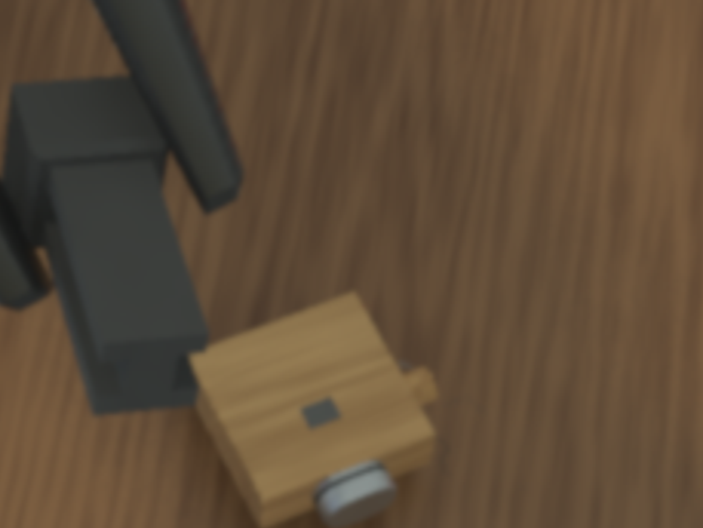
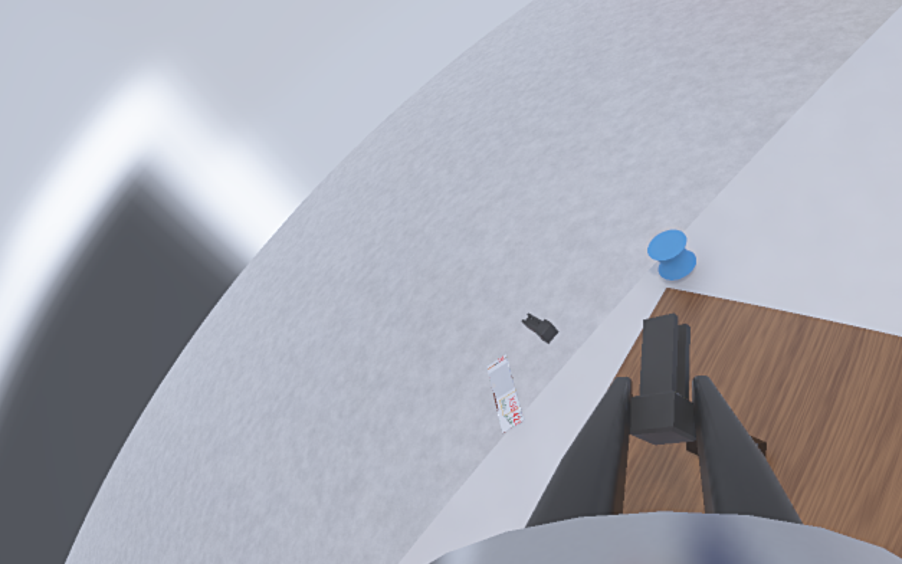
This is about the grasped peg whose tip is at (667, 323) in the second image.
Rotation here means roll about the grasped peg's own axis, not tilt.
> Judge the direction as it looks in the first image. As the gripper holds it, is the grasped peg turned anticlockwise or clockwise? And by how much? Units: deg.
29° clockwise

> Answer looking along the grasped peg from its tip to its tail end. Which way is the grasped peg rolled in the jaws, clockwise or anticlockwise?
Clockwise
